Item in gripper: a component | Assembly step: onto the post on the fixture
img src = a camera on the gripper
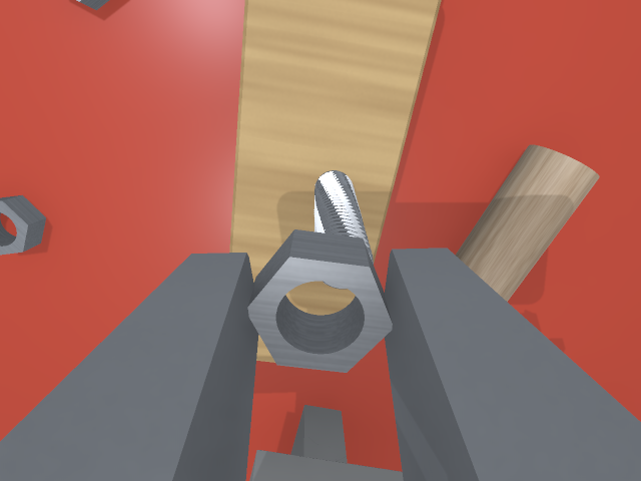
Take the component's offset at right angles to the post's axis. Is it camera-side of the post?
Yes.
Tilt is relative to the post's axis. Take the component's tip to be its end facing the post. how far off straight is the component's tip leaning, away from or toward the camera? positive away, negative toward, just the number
+2°
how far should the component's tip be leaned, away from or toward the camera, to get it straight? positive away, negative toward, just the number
-2°
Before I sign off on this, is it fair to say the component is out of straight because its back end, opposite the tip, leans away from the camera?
No
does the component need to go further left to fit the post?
no
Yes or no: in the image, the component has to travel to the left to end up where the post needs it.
No
